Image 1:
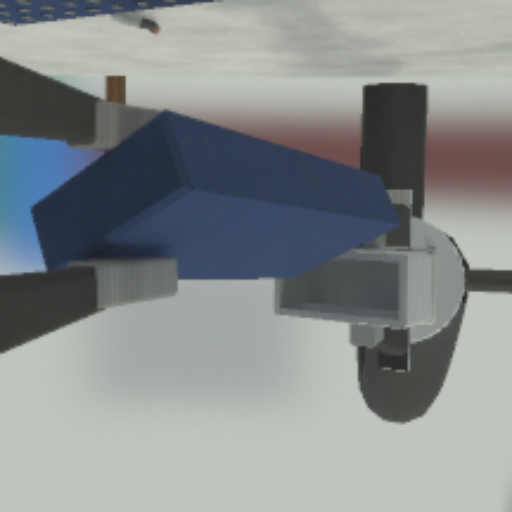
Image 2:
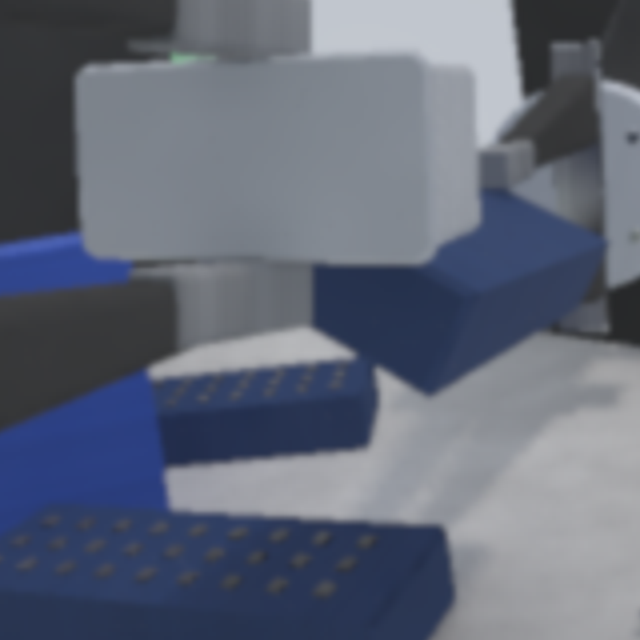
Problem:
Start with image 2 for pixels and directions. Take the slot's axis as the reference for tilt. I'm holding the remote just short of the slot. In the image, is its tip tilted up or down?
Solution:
Up
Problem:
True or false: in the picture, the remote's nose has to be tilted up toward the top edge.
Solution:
False
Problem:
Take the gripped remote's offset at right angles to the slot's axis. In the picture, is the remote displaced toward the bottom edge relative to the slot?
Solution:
Yes
